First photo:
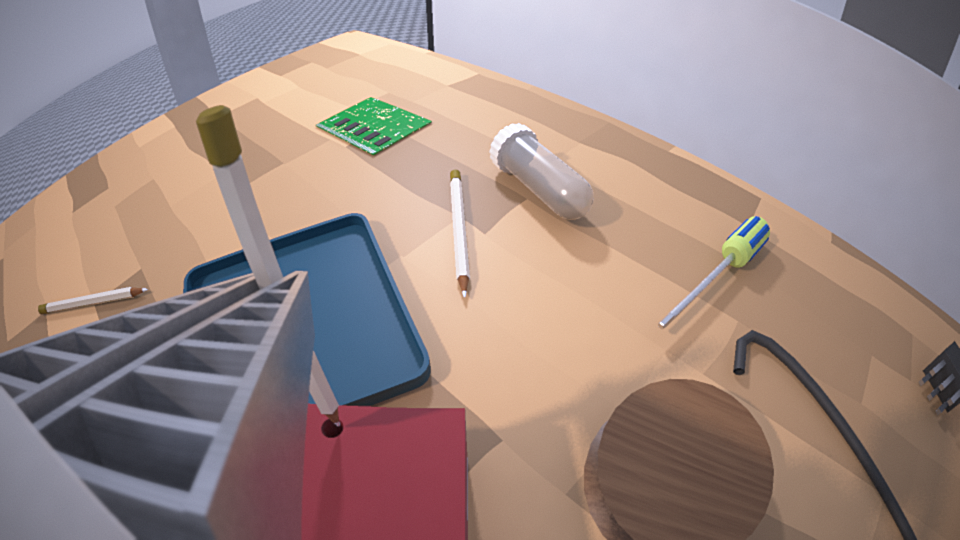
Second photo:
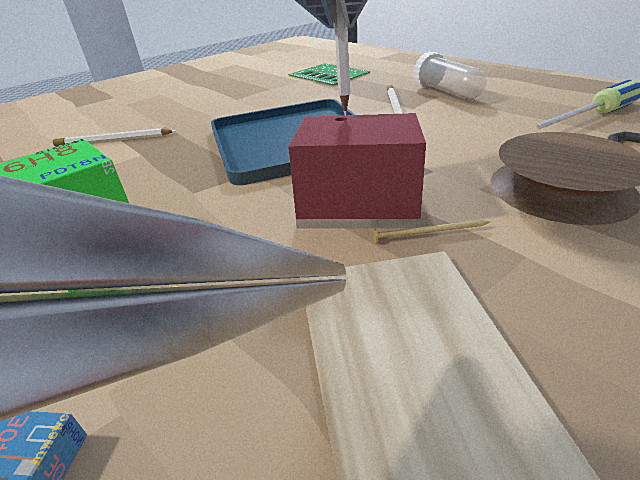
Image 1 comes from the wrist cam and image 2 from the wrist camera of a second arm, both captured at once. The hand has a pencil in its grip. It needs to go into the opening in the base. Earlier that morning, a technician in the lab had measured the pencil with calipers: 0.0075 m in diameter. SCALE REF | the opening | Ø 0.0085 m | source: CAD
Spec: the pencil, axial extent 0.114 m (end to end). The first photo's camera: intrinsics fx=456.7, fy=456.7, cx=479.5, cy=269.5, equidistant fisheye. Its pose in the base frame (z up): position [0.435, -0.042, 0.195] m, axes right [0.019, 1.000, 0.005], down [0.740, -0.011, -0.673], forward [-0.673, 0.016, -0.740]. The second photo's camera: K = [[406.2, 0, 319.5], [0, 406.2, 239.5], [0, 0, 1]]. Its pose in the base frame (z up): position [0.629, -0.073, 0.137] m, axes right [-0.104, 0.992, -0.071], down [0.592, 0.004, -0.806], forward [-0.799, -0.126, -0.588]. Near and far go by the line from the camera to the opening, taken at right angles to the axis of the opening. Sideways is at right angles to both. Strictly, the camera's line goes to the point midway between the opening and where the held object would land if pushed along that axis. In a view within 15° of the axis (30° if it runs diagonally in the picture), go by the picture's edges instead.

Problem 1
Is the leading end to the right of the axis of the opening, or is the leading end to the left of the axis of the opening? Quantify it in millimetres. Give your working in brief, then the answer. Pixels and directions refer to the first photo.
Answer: Leading end at (338, 425), opening at (332, 427)
Gap along the axis ≈ 2.1 mm
Pushed straight in, it lands at (339, 427)
Its miss has a component of 6.7 px to the right
Scale that way ≈ 2.72 px/mm
Offset = 6.7 / 2.72 = 2.5 mm
Answer: 2.5 mm right
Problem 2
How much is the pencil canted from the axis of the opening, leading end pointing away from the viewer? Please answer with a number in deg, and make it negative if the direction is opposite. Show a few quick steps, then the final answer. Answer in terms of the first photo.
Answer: Leading end at (338, 425)
50 mm back along its center line: (292, 331)
If it were straight, that would be at (295, 335)
The difference has a component of 4.6 px away from the viewer
At about 2.64 px/mm, that's 4.6 / 2.64 = 1.7 mm
Its back end leans asin(1.7 / 50) = 2° that way, so its leading end points toward the viewer
Answer: -2
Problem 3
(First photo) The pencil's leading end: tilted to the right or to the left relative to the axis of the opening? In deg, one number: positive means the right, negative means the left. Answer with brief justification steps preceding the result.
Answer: Leading end at (338, 425)
50 mm back along its center line: (292, 331)
If it were straight, that would be at (295, 335)
The difference has a component of 1.2 px to the left
At about 3.58 px/mm, that's 1.2 / 3.58 = 0.3 mm
Its back end leans asin(0.3 / 50) = 0° that way
Answer: 0
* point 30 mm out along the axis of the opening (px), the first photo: (308, 381)
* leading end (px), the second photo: (345, 115)
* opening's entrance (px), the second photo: (341, 119)
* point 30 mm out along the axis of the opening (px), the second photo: (339, 68)
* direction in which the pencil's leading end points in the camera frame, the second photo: [0.08, 0.87, 0.49]
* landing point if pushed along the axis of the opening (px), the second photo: (345, 119)
